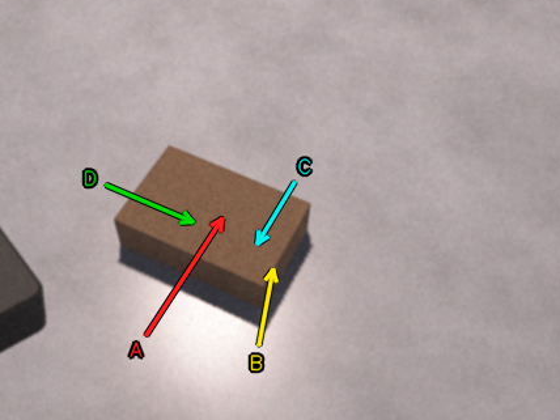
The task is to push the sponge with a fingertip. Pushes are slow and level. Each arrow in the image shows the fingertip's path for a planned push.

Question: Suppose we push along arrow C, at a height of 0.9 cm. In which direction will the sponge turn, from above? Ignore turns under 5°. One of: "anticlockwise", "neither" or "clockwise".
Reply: clockwise
